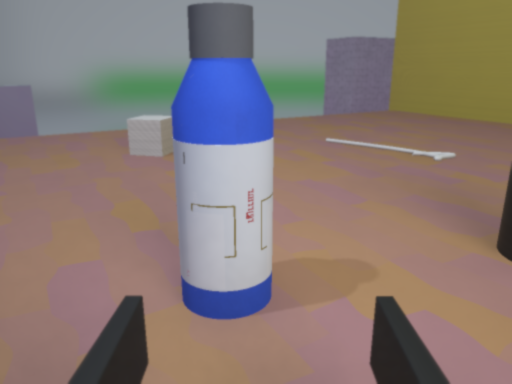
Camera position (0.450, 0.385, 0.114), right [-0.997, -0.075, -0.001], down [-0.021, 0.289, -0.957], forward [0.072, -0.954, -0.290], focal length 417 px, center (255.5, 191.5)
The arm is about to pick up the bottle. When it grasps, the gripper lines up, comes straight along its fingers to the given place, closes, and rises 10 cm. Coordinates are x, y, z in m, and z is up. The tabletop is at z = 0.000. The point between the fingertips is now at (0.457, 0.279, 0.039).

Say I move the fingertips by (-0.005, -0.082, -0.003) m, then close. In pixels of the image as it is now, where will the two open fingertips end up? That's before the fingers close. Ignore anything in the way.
(210, 234) and (348, 234)

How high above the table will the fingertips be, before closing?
0.036 m

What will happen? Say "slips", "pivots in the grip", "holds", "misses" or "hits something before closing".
hits something before closing

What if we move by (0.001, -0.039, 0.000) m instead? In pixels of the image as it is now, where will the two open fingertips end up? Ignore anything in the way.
(176, 268) and (350, 269)

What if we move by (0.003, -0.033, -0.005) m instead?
(168, 289) and (347, 290)

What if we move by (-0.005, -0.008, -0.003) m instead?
(169, 324) and (381, 325)

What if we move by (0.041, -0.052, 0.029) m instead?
(82, 186) and (249, 186)

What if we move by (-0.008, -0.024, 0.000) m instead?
(192, 289) and (384, 290)

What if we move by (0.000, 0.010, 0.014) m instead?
(129, 306) and (383, 307)
